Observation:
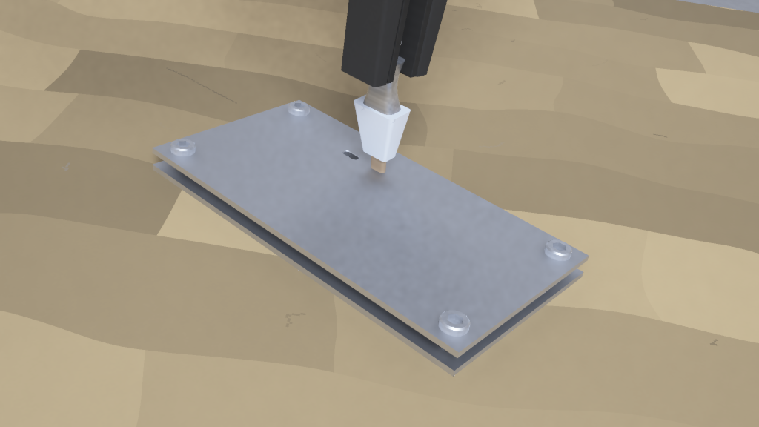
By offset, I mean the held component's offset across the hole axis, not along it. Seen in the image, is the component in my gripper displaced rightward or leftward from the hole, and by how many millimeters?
Rightward, 7.6 mm
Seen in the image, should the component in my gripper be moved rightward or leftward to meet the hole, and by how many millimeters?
Leftward, 7.6 mm
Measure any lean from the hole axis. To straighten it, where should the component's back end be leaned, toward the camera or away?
It should be leaned away from the camera.
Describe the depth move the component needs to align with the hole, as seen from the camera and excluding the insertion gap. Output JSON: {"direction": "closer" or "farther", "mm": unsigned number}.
{"direction": "farther", "mm": 6.1}
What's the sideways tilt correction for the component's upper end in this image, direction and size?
Right, 4°
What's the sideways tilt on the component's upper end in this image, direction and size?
Left, 4°
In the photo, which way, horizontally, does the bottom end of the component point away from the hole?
Right
